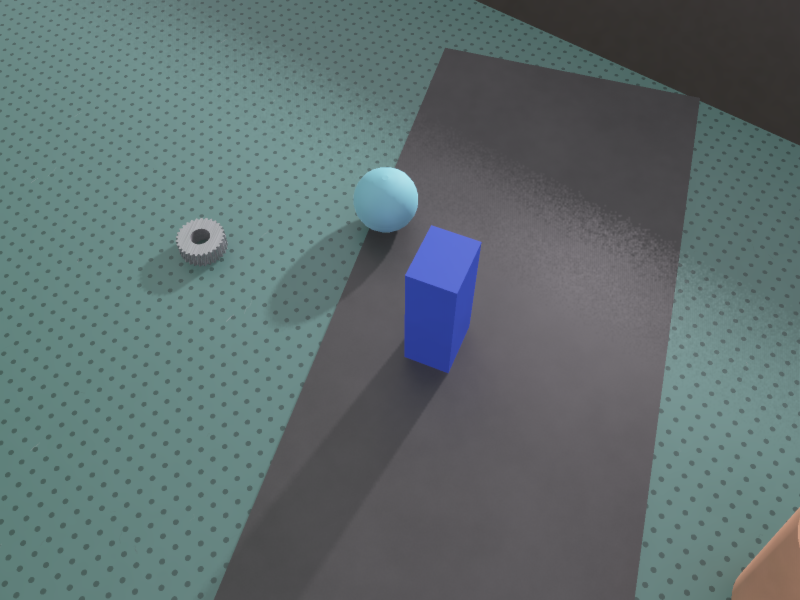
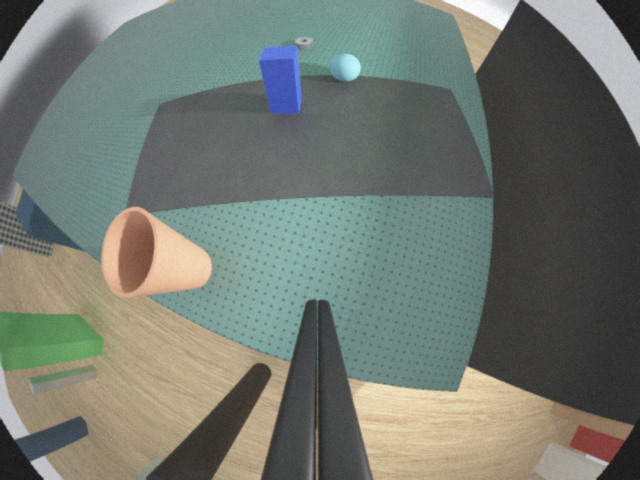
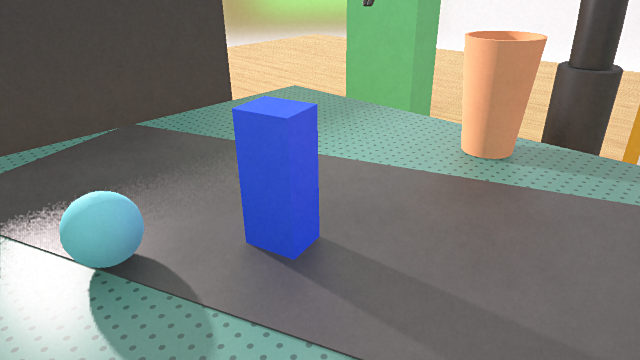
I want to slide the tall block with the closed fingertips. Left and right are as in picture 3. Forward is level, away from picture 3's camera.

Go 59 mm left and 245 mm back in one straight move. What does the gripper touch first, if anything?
Nothing
